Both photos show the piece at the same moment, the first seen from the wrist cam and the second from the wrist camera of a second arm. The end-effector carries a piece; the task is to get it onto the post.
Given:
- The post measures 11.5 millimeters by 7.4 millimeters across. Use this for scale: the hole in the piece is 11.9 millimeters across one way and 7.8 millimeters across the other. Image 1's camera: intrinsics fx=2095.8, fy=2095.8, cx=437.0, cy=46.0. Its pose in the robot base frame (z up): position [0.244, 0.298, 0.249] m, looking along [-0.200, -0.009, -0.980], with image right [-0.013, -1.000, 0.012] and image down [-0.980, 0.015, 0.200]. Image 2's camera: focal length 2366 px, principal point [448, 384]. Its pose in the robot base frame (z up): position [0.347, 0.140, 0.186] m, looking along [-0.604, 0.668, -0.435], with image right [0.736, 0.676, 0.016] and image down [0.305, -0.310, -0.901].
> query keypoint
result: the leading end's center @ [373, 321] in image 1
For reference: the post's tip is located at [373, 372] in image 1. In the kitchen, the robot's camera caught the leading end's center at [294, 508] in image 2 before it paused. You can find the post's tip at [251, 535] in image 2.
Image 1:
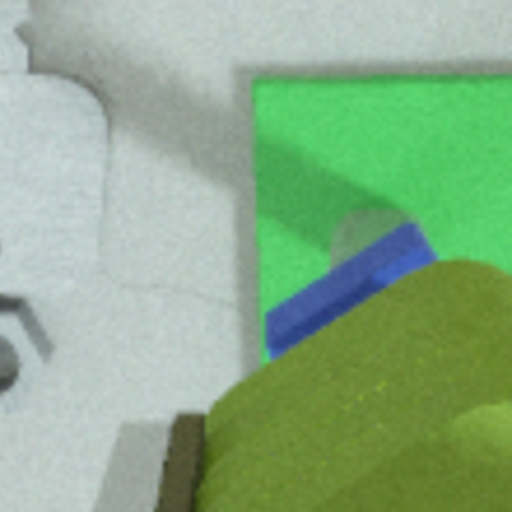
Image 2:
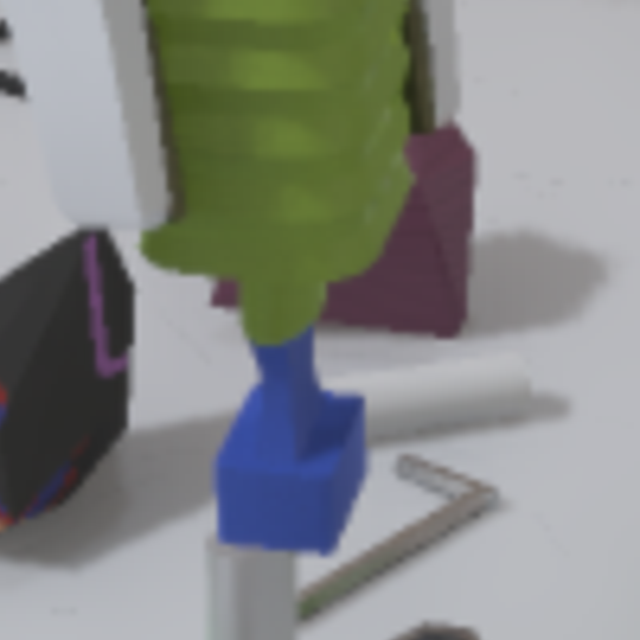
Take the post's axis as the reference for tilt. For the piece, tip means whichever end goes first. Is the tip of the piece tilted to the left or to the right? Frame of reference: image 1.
The tip is tilted to the left.

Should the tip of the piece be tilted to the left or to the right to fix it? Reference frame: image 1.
The tip should be tilted to the right.

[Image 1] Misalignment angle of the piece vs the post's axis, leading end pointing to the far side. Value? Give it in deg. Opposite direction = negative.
+3

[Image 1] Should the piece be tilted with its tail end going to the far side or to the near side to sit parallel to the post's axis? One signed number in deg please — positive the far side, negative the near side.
+3

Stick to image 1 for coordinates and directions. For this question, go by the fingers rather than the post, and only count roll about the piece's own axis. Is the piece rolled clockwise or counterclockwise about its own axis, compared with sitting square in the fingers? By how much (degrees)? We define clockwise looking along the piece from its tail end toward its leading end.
counterclockwise, 31°

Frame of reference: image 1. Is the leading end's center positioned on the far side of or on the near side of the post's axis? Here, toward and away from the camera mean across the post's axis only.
near side

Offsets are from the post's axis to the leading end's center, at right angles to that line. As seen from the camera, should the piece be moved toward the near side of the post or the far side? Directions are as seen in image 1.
far

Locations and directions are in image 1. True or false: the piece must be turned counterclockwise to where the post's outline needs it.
False

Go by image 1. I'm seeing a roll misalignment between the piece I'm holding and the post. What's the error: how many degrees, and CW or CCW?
31° CCW
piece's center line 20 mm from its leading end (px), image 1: [389, 386]
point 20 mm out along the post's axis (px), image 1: [368, 449]
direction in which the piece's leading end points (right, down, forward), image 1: [-0.10, -0.15, 0.98]
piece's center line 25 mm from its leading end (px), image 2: [284, 315]
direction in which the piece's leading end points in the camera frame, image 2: [0.01, 0.85, 0.52]
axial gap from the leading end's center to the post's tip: 6.7 mm
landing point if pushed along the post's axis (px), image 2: [295, 559]
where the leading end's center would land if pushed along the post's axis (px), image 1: [374, 299]

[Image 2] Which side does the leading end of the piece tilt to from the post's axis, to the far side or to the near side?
far side

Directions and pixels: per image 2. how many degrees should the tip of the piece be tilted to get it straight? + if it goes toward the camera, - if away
+5°
